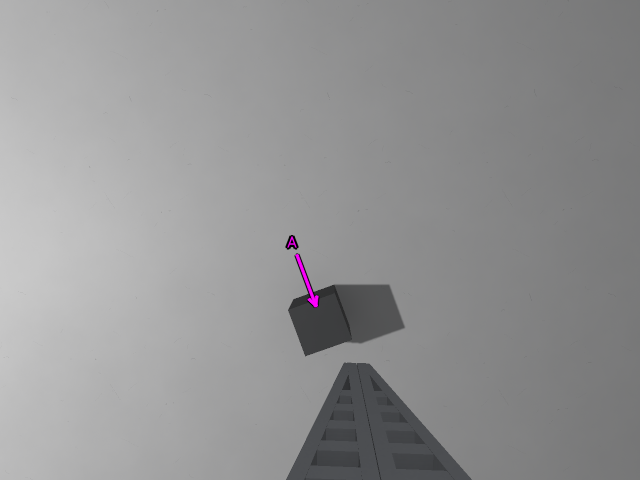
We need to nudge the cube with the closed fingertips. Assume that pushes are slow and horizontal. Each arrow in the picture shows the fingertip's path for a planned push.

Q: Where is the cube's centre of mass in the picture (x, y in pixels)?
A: (320, 318)
